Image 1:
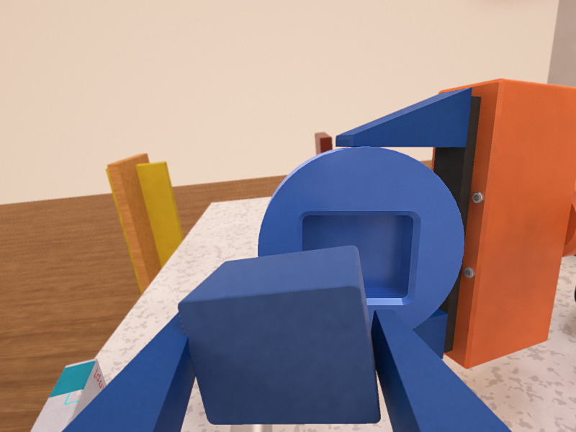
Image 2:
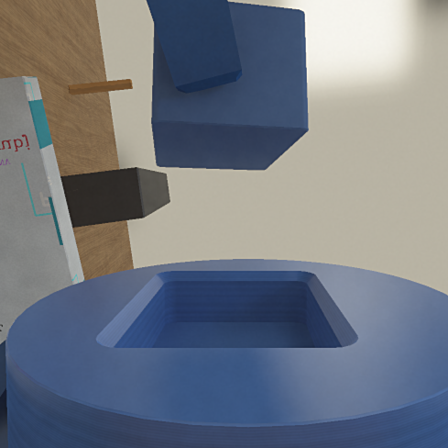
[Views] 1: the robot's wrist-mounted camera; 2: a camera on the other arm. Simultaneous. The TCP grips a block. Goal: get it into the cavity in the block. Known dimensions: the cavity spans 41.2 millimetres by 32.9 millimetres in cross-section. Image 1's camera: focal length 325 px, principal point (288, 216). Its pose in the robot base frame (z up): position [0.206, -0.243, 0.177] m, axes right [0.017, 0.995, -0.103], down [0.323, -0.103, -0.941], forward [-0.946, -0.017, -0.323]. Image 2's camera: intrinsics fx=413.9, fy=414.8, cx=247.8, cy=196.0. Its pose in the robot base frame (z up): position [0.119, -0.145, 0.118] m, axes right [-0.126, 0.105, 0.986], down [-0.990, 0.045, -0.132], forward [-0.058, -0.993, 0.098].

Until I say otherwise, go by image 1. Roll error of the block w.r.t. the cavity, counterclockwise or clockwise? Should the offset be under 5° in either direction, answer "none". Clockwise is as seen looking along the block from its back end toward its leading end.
Counterclockwise
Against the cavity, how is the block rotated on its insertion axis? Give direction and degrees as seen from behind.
Anticlockwise 11°
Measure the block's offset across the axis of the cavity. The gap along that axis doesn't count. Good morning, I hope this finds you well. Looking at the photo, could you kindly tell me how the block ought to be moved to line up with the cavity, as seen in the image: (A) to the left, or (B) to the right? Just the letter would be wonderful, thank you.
B
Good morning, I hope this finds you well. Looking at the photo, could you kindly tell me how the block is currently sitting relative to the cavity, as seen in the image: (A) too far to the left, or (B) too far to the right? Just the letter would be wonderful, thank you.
A
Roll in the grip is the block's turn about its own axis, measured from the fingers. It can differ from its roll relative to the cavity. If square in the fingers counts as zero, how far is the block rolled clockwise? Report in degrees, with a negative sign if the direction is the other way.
-11
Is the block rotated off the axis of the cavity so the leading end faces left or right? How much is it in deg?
11° right
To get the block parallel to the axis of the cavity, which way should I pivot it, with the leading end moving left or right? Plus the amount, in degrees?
11° left
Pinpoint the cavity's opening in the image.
(357, 259)
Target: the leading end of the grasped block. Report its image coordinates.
(296, 304)
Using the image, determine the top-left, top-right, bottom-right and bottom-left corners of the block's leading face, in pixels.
(221, 261), (357, 243), (374, 349), (244, 356)
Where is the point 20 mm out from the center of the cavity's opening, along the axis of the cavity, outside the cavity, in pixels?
(371, 280)
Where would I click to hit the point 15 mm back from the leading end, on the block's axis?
(286, 332)
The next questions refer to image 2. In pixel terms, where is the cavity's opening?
(232, 298)
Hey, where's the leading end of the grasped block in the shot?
(220, 151)
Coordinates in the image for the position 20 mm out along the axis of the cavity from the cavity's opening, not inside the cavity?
(232, 190)
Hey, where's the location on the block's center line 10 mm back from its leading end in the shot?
(221, 111)
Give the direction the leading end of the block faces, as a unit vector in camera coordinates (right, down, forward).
[0.01, 0.99, -0.15]
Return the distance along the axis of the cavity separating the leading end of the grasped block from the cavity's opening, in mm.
28.6
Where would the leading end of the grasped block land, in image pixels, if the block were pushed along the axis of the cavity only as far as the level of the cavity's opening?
(221, 269)
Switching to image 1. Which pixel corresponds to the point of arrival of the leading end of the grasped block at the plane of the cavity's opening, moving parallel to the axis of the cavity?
(294, 268)
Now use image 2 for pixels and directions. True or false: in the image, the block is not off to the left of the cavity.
False
